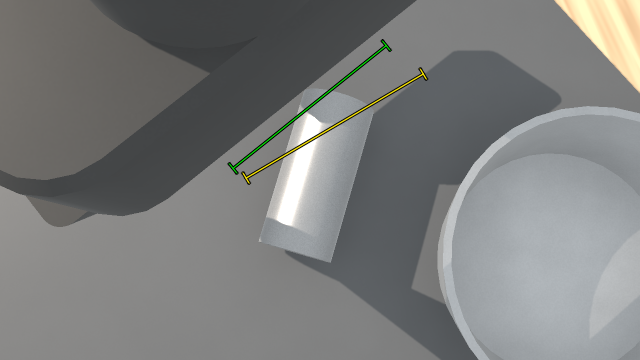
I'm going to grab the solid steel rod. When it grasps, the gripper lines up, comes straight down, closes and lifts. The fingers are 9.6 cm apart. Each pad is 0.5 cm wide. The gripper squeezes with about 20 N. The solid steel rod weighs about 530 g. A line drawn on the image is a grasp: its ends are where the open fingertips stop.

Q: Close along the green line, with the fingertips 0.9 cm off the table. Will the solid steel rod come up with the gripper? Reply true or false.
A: false
